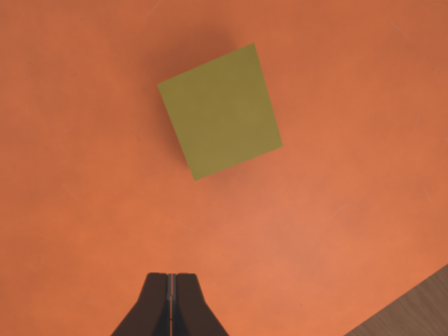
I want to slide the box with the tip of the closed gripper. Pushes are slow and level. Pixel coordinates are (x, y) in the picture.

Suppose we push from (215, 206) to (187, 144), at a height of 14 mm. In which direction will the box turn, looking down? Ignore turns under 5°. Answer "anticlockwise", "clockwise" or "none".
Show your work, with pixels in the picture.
In the picture, it goes mostly up.
The center of mass is at (218, 116).
The push's line passes left of the center of mass.
Pushing up, left of the center of mass, turns it clockwise.
Answer: clockwise
